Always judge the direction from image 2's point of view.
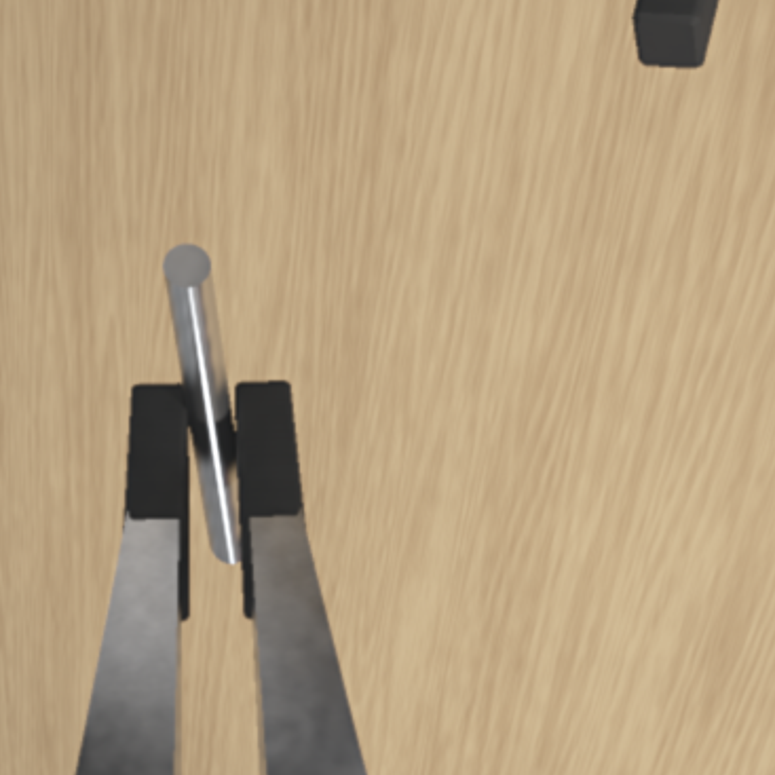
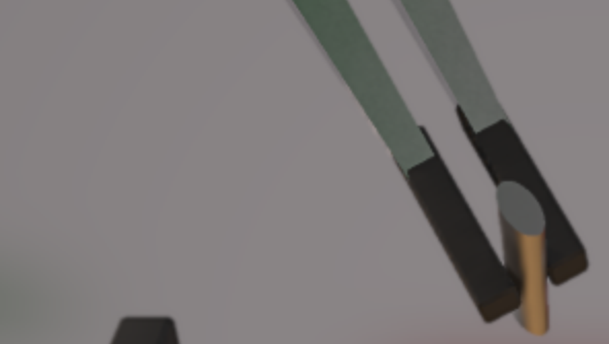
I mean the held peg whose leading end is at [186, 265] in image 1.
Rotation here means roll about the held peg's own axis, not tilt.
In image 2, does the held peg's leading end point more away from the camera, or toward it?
toward

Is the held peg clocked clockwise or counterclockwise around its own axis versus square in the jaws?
counterclockwise
